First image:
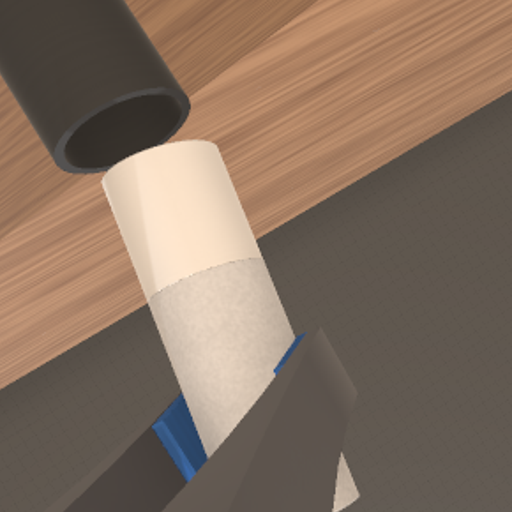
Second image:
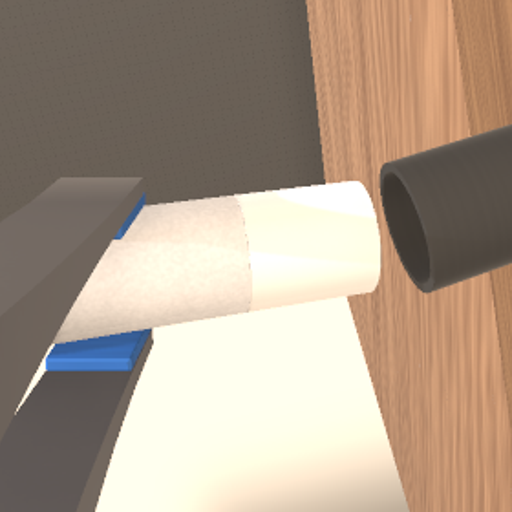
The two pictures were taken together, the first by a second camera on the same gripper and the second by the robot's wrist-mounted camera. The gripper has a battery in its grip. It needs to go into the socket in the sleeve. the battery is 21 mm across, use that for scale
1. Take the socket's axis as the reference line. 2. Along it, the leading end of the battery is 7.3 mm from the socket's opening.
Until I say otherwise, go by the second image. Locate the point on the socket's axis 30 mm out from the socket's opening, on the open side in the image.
(251, 279)
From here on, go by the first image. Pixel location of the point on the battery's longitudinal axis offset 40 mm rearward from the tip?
(240, 365)
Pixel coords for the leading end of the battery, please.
(160, 164)
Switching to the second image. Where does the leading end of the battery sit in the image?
(363, 235)
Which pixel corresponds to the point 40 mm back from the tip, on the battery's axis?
(146, 266)
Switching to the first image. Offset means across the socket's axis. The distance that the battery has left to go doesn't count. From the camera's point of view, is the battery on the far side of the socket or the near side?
The far side
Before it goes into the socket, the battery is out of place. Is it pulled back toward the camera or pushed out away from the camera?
Pushed out
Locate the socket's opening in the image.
(125, 132)
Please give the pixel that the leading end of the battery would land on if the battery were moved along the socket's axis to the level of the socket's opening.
(140, 133)
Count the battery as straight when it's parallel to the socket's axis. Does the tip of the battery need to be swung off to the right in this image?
No.
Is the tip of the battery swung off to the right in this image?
Yes.
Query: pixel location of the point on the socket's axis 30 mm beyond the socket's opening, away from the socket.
(211, 267)
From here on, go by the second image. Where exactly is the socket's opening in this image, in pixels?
(405, 227)
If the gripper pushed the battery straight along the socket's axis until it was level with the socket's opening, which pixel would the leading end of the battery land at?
(398, 224)
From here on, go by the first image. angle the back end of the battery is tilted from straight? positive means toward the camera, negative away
-4°
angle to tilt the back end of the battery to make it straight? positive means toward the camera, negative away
+4°
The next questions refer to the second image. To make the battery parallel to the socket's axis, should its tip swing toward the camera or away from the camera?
Toward
